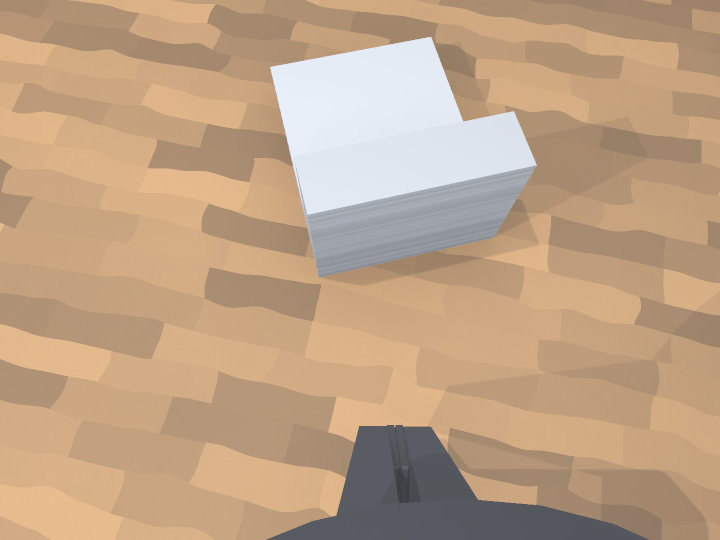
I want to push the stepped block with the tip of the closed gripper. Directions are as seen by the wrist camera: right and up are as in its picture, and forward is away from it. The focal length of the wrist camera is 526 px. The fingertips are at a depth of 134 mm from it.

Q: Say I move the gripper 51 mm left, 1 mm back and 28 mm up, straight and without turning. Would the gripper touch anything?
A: No.

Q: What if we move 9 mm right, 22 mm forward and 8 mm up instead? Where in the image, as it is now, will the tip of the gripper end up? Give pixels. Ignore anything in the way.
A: (419, 392)

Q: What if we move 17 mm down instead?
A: (394, 510)
